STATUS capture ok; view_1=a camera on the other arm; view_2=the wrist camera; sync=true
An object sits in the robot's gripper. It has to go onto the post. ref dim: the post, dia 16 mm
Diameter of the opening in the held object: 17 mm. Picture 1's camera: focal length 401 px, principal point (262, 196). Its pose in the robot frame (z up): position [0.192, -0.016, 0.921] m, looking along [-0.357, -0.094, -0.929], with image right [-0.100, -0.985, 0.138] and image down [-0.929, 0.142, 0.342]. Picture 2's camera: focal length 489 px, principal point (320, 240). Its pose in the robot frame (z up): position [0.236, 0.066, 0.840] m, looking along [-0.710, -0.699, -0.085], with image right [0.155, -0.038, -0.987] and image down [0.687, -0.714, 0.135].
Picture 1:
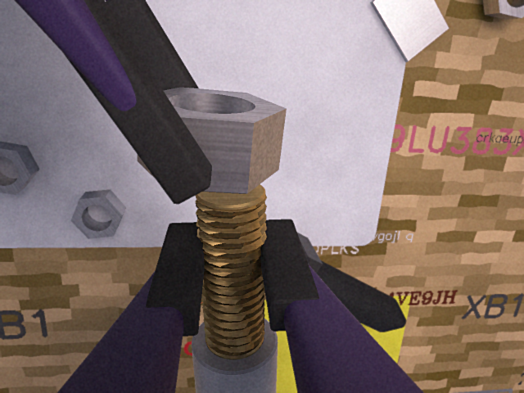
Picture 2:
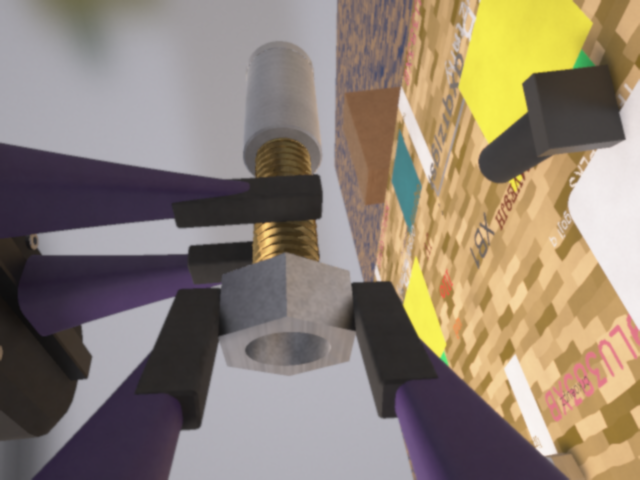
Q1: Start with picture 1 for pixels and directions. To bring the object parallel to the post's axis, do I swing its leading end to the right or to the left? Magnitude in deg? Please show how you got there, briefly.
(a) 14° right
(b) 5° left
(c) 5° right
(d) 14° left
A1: Leading end at (209, 167)
10 mm back along its center line: (211, 120)
If it were straight, that would be at (207, 120)
The difference has a component of 4.5 px to the right
At about 5.03 px/mm, that's 4.5 / 5.03 = 0.9 mm
Its back end leans asin(0.9 / 10) = 5° that way, so its leading end points to the left
Answer: c

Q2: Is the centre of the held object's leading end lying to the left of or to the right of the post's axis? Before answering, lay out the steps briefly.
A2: Leading end at (209, 167), post at (230, 190)
Gap along the axis ≈ 5.6 mm
Pushed straight on, it lands at (210, 190)
Its miss has a component of 20.1 px to the left
Scale that way ≈ 4.62 px/mm
Offset = 20.1 / 4.62 = 4.4 mm
Answer: left

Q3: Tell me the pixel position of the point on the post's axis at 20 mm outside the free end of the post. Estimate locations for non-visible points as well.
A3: (228, 97)

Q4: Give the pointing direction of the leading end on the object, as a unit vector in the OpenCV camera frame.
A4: [-0.10, 0.90, 0.42]

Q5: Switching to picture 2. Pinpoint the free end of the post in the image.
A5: (286, 280)

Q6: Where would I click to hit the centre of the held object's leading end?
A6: (286, 289)

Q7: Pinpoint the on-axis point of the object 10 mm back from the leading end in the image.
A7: (287, 333)

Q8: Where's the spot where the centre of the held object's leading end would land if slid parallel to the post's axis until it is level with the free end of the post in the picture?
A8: (286, 269)
